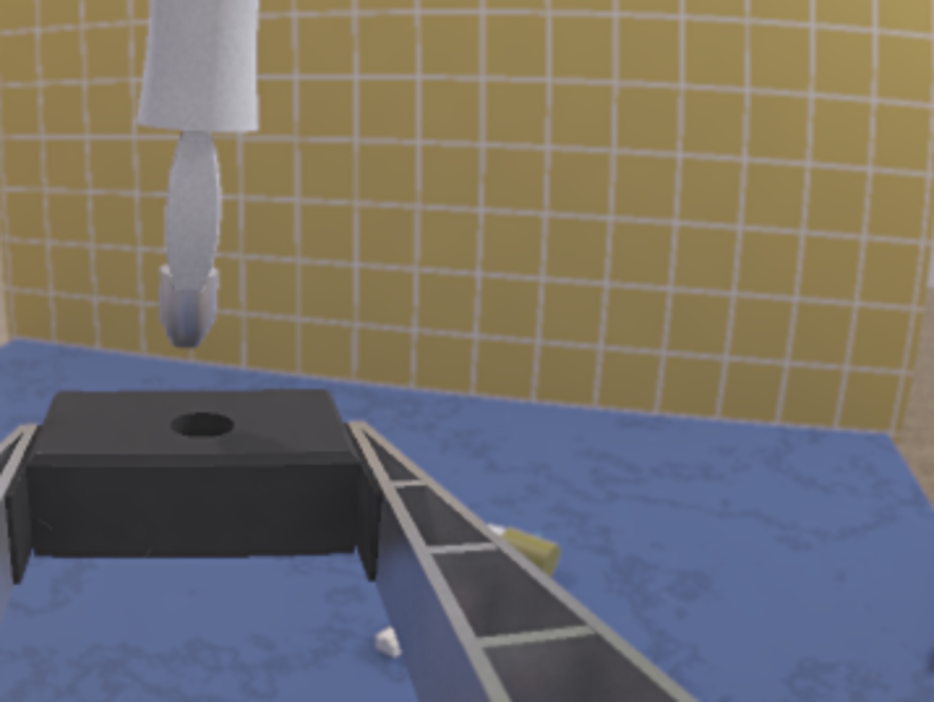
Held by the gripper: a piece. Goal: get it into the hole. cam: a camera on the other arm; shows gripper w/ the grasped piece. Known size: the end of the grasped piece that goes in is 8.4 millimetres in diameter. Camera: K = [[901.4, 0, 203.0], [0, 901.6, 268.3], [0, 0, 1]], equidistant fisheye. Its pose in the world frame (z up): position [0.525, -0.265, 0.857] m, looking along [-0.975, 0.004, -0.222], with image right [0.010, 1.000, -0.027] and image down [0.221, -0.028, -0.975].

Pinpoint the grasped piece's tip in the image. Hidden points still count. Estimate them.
(185, 343)
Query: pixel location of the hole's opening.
(202, 424)
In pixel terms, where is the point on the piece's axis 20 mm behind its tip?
(192, 211)
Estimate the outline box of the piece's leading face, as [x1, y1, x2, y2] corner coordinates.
[171, 339, 199, 348]
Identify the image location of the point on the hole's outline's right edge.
(234, 424)
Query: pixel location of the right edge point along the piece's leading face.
(199, 344)
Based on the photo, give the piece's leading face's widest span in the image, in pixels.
28 px
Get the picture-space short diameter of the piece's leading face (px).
9 px
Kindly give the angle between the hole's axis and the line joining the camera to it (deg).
67°
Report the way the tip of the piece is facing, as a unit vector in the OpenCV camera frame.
[-0.06, 0.97, 0.25]
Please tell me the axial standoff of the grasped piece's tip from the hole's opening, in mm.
11.0 mm
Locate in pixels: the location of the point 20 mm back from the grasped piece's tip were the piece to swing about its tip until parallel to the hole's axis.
(184, 211)
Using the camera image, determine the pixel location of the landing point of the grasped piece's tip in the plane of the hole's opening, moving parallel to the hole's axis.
(186, 412)
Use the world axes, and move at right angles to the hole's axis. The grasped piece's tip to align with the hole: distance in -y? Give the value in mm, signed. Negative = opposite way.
-2.4
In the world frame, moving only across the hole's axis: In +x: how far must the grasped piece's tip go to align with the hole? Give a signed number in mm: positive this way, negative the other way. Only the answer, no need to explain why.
+5.1
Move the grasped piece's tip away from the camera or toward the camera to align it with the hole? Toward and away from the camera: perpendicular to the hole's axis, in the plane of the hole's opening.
Toward
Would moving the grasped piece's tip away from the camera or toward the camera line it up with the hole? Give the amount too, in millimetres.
Toward, 5.1 mm
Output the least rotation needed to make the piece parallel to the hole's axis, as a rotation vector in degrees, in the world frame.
[3, -2, 0]
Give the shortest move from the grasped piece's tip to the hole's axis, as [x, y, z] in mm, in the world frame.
[5.1, 2.4, -0.1]
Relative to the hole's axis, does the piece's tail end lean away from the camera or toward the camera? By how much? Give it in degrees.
Toward, 2°
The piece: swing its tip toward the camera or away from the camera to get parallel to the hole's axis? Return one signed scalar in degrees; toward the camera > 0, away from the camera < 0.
+2
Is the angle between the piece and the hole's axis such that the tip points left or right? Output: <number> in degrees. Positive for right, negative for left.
-3
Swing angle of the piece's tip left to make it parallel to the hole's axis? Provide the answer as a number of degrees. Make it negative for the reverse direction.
-3
